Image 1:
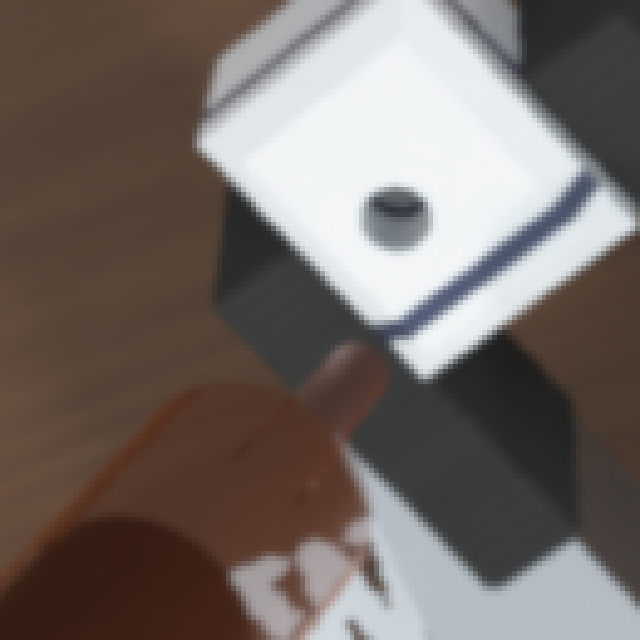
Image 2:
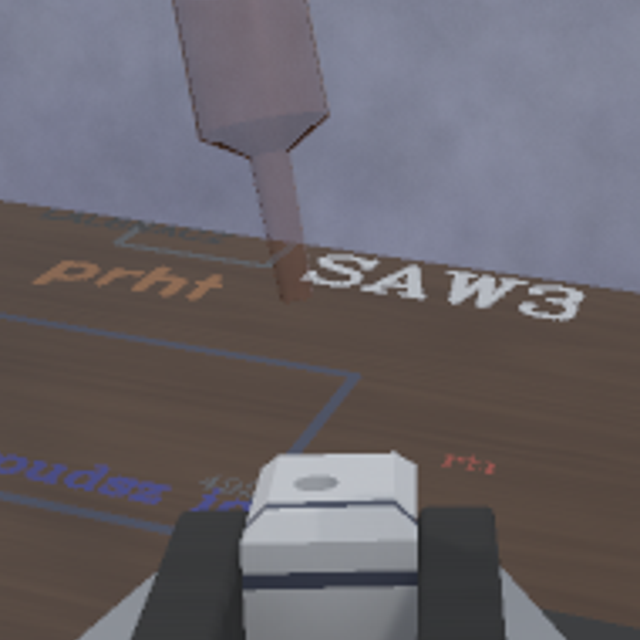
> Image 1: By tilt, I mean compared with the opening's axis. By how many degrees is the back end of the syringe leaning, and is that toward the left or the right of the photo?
16°, toward the left.

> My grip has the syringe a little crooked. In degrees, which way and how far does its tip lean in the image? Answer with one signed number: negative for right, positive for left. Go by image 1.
-16°

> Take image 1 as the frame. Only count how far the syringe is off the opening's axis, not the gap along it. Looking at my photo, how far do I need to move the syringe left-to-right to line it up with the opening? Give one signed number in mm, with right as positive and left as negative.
+1 mm

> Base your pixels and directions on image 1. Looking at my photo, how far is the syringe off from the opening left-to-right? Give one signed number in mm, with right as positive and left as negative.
-1 mm

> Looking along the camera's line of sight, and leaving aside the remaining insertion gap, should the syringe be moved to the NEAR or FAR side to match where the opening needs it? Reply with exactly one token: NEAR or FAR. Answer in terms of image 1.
NEAR

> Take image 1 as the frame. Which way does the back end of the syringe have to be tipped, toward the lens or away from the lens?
Away from the lens
